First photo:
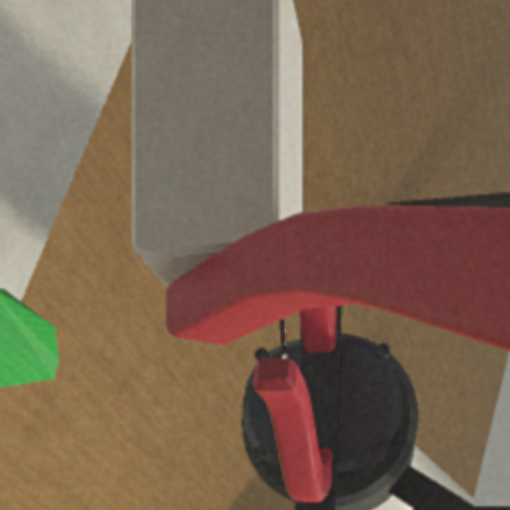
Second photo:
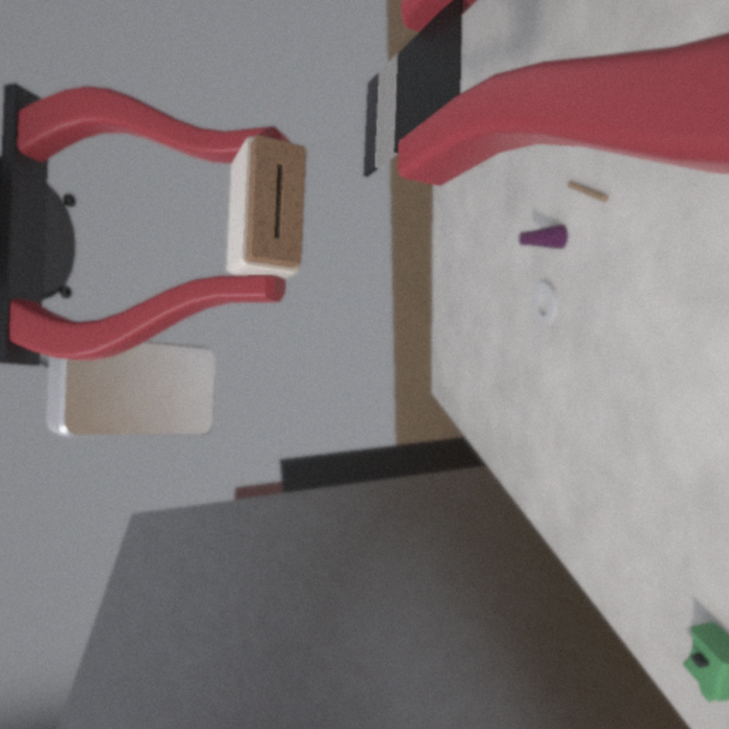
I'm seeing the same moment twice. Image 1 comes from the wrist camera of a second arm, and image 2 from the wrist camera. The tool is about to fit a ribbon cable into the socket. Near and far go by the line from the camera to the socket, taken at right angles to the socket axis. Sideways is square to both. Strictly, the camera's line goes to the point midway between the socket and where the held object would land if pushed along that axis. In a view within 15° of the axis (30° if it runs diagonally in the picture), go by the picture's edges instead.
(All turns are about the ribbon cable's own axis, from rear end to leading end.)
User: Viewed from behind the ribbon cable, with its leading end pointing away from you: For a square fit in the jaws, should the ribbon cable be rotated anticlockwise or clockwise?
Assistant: Anticlockwise

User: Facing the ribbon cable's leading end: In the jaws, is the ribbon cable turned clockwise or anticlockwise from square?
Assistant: Anticlockwise

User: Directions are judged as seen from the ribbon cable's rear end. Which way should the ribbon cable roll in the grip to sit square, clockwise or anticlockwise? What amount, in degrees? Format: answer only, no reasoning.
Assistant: 6 degrees anticlockwise

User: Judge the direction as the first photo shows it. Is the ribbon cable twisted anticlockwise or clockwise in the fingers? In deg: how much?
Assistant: 6 degrees anticlockwise
